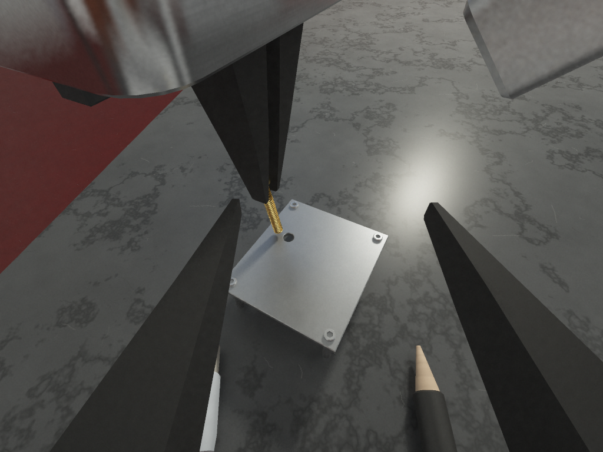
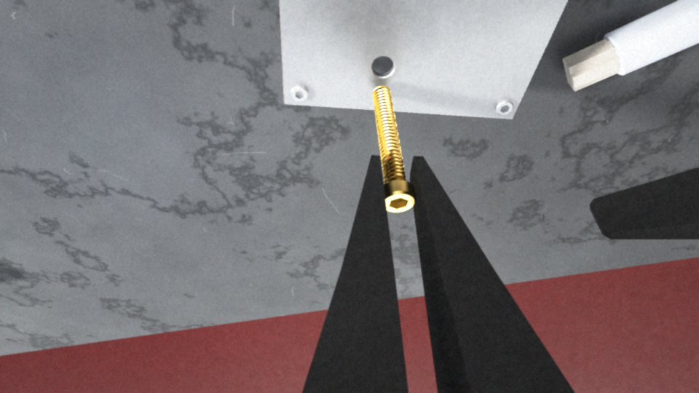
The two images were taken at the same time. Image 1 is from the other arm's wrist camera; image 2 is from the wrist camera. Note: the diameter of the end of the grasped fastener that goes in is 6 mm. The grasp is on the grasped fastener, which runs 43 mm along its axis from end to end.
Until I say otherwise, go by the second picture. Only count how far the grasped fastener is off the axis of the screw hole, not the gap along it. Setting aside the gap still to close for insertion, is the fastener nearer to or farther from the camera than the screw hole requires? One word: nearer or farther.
farther

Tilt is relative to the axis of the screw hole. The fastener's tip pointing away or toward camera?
toward

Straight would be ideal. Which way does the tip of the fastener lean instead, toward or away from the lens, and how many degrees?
Toward the lens, 8°

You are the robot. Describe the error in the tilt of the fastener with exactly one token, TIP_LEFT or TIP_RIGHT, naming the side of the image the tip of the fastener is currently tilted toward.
TIP_LEFT

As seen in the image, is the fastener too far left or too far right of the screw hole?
Too far left

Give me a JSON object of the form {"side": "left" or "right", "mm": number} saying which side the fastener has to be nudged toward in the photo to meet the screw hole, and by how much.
{"side": "right", "mm": 1}
